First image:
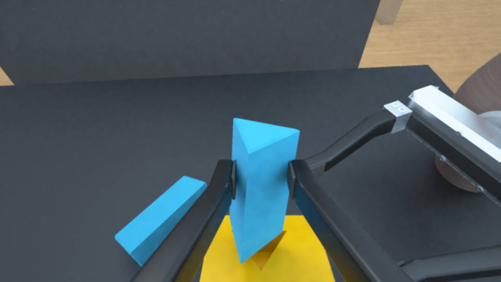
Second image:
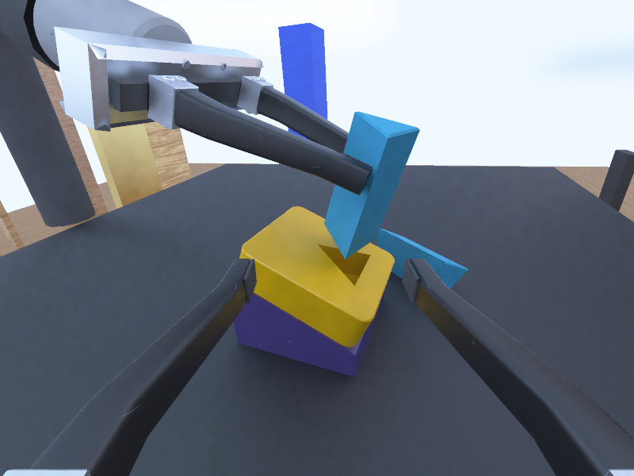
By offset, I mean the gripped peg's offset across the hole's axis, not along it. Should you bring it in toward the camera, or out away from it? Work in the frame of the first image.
Out away from it

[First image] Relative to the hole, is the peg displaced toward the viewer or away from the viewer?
Toward the viewer

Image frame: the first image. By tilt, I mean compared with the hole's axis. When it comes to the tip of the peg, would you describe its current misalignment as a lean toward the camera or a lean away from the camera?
Away

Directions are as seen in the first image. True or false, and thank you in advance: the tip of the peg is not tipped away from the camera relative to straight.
False

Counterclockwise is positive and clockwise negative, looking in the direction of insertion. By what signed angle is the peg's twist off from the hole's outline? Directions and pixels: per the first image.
-16°

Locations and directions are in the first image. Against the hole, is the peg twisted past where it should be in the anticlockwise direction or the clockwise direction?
clockwise

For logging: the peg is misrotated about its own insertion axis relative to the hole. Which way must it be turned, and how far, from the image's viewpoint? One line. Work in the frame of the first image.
counterclockwise 16 degrees

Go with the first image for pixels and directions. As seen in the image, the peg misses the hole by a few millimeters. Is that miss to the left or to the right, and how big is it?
To the left, 6.2 mm

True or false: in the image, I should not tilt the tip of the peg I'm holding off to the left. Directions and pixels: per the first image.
True
